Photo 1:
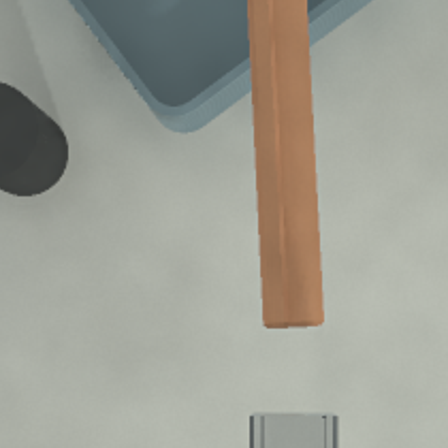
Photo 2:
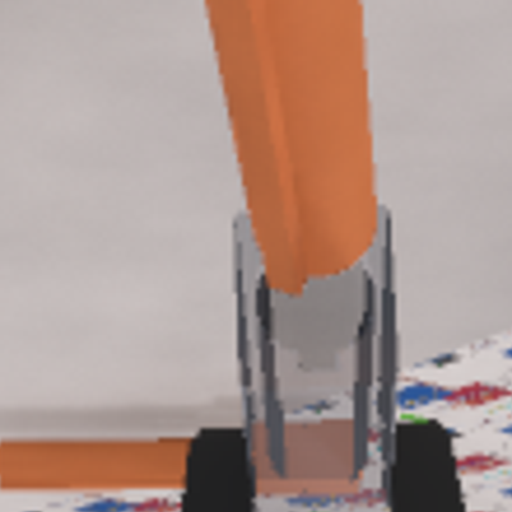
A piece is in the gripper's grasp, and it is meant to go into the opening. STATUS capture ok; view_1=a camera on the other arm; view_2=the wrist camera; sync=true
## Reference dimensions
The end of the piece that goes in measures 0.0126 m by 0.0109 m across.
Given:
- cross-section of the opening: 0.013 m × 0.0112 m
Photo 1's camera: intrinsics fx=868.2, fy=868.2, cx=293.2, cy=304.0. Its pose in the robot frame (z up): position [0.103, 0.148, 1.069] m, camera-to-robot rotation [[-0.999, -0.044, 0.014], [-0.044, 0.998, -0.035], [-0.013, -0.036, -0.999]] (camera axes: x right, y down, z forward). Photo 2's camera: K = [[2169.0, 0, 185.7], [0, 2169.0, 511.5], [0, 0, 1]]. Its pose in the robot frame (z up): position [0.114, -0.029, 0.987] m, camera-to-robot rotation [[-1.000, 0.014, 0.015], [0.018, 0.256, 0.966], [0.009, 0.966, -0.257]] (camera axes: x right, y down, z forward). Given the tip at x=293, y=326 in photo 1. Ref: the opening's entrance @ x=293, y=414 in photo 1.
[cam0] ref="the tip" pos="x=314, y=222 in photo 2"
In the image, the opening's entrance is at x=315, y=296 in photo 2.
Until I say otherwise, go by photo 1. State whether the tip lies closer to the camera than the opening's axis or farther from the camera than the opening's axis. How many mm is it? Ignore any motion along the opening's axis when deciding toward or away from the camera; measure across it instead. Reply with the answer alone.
0 mm
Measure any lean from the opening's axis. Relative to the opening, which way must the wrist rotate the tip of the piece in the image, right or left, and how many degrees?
Left, 3 degrees
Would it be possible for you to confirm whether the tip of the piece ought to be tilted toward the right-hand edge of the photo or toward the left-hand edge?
It ought to be tilted toward the left-hand edge.
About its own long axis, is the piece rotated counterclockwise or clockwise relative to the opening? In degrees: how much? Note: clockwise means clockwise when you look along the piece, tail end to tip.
24° clockwise
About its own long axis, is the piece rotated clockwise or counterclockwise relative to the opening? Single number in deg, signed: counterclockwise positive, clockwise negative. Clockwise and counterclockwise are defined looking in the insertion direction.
-24
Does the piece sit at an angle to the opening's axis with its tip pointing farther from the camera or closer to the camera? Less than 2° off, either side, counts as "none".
none
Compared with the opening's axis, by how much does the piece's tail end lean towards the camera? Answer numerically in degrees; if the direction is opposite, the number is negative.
1
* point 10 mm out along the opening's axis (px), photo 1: x=293, y=357
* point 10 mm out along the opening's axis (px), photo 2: x=314, y=250
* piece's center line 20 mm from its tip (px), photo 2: x=299, y=116
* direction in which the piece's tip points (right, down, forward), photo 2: [0.11, 0.29, 0.95]
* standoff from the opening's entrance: 15 mm
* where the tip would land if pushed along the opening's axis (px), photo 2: x=316, y=294
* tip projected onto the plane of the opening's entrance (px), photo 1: x=293, y=414
